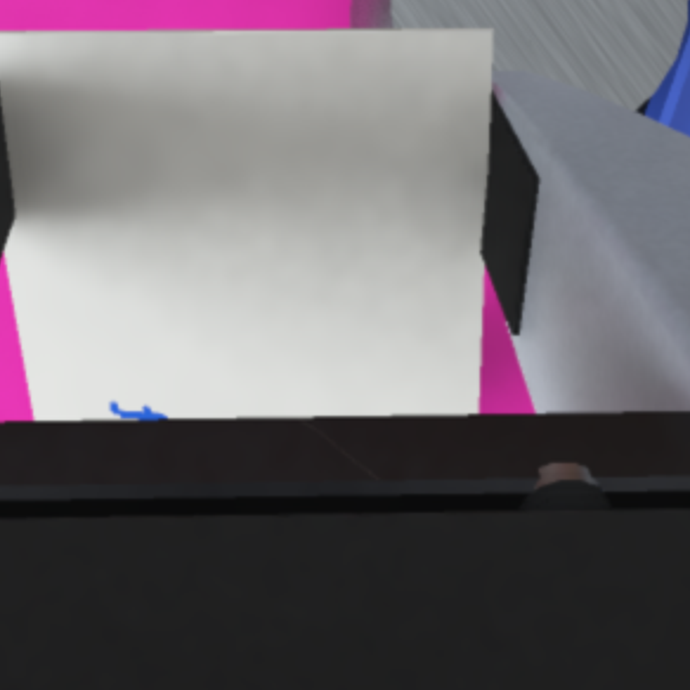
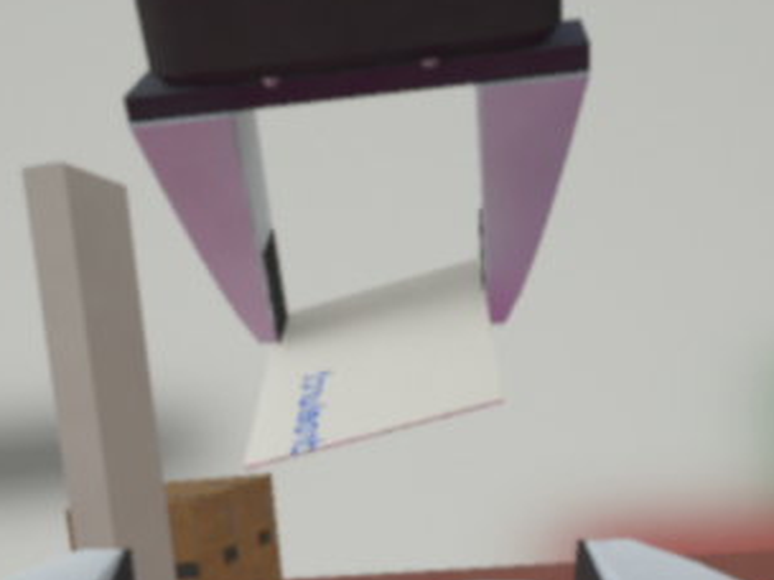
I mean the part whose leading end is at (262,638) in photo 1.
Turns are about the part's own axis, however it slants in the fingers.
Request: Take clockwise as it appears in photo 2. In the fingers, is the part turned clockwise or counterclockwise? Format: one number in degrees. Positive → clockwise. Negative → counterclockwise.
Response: -10
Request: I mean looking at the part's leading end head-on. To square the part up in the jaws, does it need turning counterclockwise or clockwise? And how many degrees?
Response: clockwise, 10°
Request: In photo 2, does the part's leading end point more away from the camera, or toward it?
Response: toward
